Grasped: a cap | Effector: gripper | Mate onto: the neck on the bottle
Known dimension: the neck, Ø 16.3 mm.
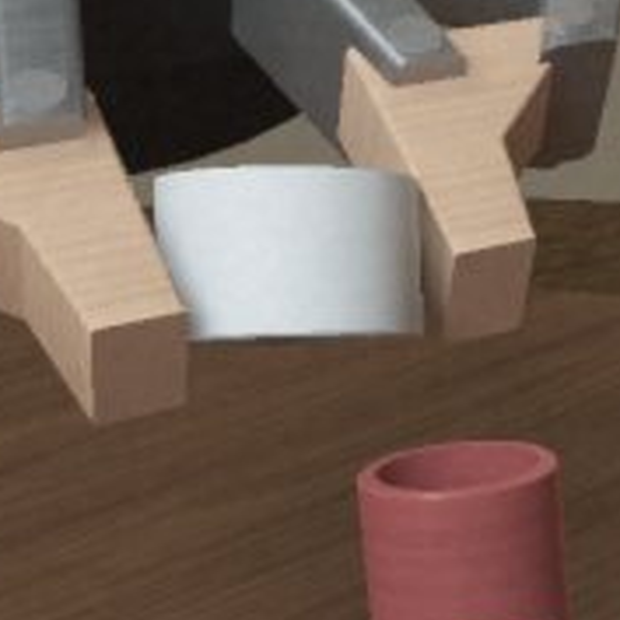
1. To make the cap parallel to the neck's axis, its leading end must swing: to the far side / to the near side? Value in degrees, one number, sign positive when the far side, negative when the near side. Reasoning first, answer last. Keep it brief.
If it were straight, the cap would be seen about 78° from end-on
It's seen about 92° from end-on
Its top leans 92 - 78 = 14° to the far side, so its leading end points to the near side
Answer: 14

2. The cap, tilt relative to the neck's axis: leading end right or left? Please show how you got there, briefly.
Leading end at [292, 341]
10 mm back along its center line: [289, 224]
If it were straight, that would be at [279, 225]
The difference has a component of 9.0 px right
At about 12.35 px/mm, that's 9.0 / 12.35 = 0.7 mm
Its top leans asin(0.7 / 10) = 4° that way, so its leading end points left
Answer: left

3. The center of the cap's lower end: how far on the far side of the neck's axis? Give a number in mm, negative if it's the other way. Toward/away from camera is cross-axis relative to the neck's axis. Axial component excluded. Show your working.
Leading end at [292, 341], neck at [457, 466]
Gap along the axis ≈ 9.3 mm
Pushed straight on, it lands at [304, 446]
Its miss has a component of 36.2 px to the far side
Scale that way ≈ 3.02 px/mm
Offset = 36.2 / 3.02 = 12.0 mm
Answer: 12.0

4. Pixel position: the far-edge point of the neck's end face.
[452, 441]

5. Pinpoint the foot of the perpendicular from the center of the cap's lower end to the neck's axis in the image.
[447, 356]
